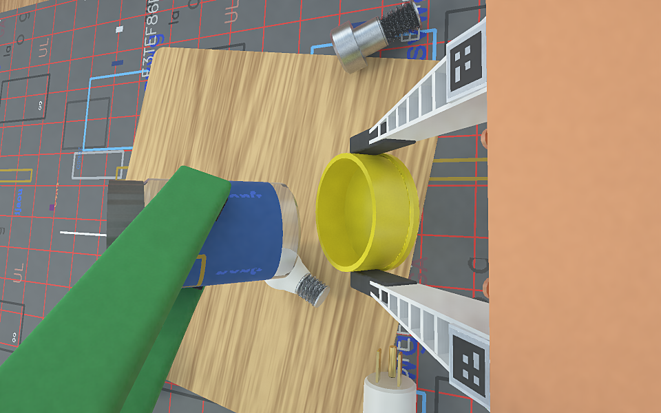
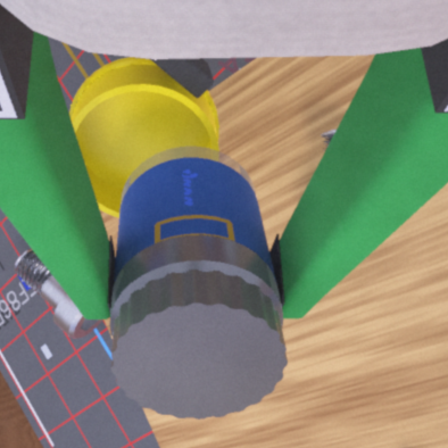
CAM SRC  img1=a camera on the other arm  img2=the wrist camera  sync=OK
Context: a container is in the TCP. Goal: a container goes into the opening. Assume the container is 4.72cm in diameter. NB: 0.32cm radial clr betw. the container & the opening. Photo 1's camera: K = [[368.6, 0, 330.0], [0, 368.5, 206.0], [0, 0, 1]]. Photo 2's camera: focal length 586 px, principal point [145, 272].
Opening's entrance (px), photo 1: [341, 212]
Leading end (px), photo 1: [283, 229]
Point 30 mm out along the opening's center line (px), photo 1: [284, 212]
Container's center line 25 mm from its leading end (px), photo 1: [232, 231]
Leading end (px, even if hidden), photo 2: [187, 203]
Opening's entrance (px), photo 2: [142, 158]
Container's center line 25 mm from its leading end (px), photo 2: [190, 247]
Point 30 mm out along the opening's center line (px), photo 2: [140, 202]
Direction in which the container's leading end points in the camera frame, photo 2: [0.02, -0.65, 0.76]
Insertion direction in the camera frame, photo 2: [0.02, -0.65, 0.76]
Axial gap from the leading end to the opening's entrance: 25.1 mm
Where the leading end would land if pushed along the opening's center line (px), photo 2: [185, 167]
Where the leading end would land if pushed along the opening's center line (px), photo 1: [327, 228]
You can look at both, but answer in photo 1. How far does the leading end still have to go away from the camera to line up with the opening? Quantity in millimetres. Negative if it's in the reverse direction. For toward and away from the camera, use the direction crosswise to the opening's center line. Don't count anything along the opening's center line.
-15.0
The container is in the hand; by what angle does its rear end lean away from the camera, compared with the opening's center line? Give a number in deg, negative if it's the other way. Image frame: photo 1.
0.0
